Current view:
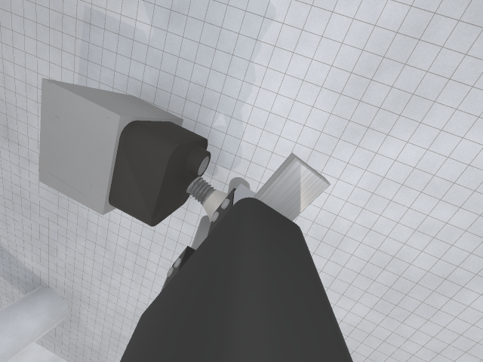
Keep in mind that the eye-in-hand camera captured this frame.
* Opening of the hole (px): (203, 165)
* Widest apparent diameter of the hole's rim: 21 px
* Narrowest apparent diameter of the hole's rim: 6 px
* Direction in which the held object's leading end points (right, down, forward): [-0.77, -0.64, 0.06]
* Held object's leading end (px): (193, 183)
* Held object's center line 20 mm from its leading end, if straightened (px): (221, 197)
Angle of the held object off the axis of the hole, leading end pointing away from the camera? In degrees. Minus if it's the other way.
-2
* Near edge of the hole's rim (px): (200, 163)
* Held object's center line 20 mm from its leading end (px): (217, 203)
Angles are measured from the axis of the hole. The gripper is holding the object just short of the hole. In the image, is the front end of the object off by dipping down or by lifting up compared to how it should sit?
up
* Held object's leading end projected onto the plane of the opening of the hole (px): (191, 182)
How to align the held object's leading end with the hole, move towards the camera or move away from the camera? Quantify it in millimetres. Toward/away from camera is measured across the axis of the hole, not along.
Unclear from this view: probably between 2.0 mm away and 12.0 mm away. A closer look or another angle would help.
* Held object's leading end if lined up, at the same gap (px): (205, 166)
